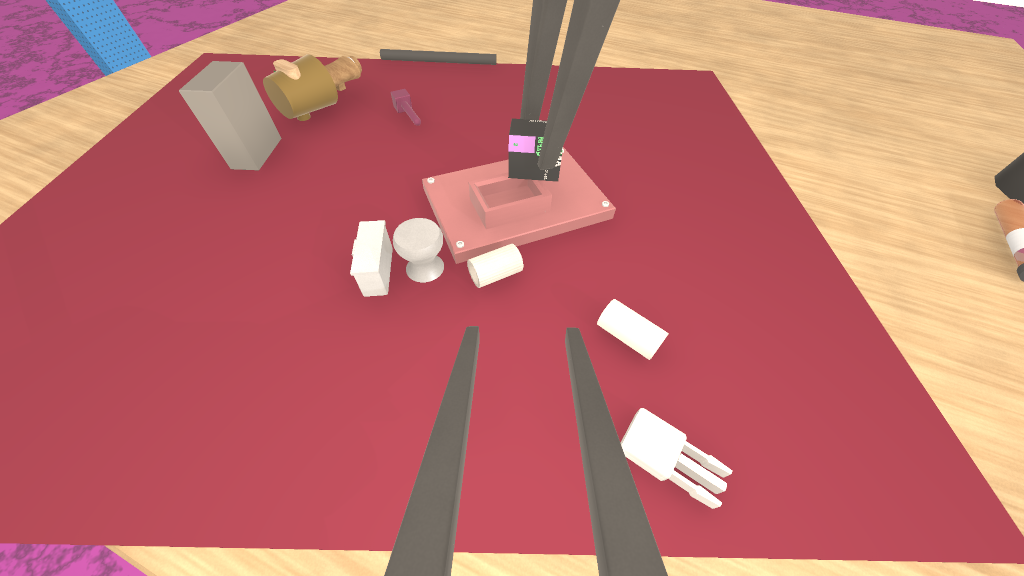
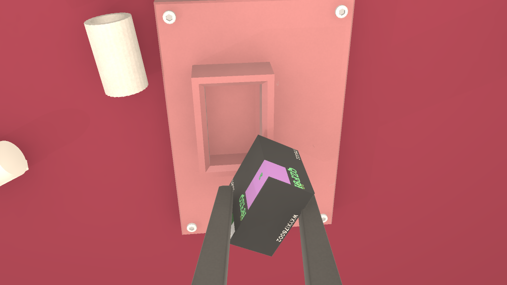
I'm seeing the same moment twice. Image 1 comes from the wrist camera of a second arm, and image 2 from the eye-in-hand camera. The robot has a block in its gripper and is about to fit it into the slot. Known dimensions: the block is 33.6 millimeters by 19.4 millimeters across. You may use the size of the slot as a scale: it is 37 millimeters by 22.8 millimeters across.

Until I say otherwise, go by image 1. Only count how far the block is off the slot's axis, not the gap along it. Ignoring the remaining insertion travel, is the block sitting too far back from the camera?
Yes.

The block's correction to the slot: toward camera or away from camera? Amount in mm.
Toward camera, 18.8 mm.

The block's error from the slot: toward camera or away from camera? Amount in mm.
Away from camera, 18.8 mm.

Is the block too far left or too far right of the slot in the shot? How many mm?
Right, 15.5 mm

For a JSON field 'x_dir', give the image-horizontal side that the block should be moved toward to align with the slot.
left

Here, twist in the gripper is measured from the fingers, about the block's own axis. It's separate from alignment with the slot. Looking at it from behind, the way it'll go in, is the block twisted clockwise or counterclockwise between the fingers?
clockwise

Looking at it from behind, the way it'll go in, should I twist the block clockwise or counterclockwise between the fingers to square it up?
counterclockwise

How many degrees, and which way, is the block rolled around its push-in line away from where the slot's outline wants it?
27.8° clockwise.

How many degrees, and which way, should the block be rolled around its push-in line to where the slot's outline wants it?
27.8° counterclockwise.
